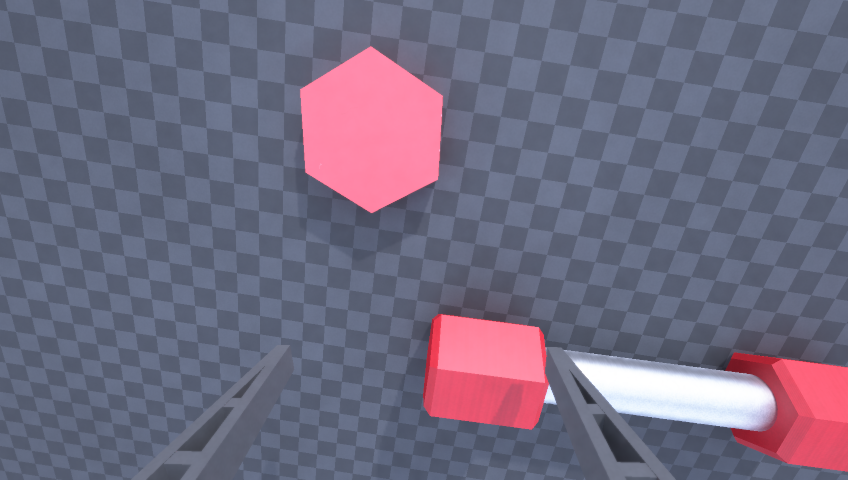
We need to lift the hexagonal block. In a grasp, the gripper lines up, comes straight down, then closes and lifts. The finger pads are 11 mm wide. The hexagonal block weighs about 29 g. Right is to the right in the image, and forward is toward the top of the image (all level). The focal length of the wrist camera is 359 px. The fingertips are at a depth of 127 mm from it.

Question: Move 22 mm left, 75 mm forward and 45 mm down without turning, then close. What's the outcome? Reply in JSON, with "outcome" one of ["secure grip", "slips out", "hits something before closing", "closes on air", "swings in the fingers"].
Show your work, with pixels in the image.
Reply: Open fingertips: [262, 135] and [480, 130]
Their height above the table: 7 mm
Way in: clear.
The fingers overlap it by 6 mm from their tips.
Width at the pads: 54 mm
Once gripped, the pads press on it head-on.
Weight: about 29 g
Center of mass: [374, 135], 1 mm horizontally from the middle of where it's gripped
The pads can hold that.
Answer: {"outcome": "secure grip"}

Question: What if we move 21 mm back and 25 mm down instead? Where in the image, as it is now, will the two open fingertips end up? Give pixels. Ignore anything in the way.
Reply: [320, 361] and [524, 363]

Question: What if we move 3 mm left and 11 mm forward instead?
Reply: [281, 330] and [541, 331]
